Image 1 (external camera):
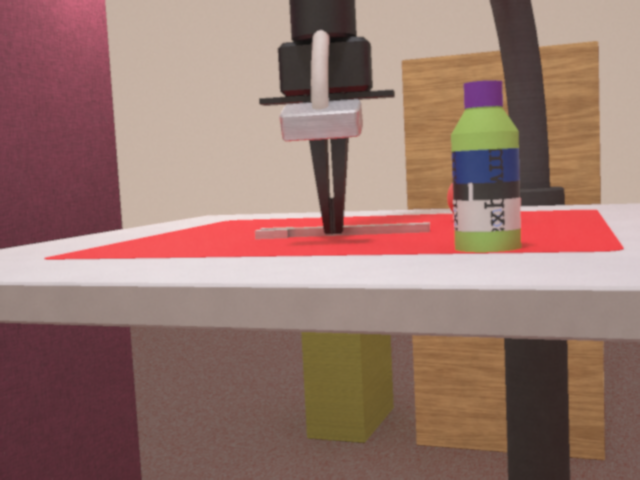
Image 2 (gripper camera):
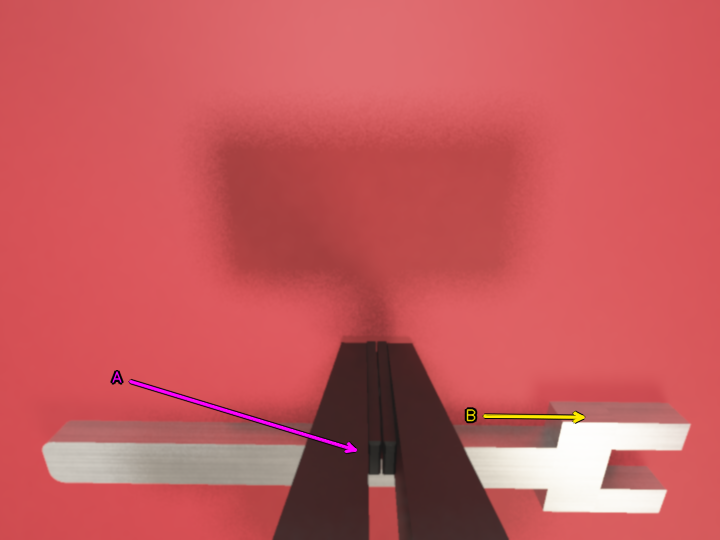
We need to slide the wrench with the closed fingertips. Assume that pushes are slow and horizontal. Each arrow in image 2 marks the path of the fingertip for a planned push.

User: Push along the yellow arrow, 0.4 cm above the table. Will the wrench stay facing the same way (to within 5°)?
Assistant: Yes
